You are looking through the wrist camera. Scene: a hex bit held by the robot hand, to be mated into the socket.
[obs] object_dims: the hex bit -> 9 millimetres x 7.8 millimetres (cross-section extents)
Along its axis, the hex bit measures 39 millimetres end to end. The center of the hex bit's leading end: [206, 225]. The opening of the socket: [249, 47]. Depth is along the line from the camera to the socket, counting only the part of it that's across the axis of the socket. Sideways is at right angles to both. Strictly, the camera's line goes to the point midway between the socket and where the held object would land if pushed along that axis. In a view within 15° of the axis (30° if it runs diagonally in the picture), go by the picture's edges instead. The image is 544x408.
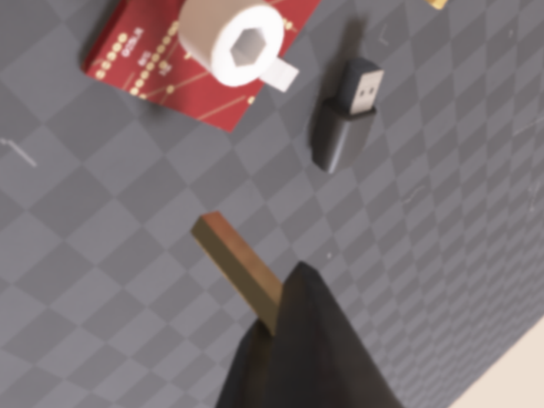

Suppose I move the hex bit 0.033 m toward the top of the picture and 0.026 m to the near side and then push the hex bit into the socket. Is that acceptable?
Not yet. Tilt the hex bit's tail end 7 degrees to the far side, pivoting on its tip. Then make that move, and push it straight in.
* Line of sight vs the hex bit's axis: 50 degrees
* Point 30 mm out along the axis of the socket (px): [353, 133]
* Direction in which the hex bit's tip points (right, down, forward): [-0.57, -0.60, 0.56]
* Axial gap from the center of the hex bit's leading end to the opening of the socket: 0.003 m
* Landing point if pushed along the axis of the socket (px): [197, 215]
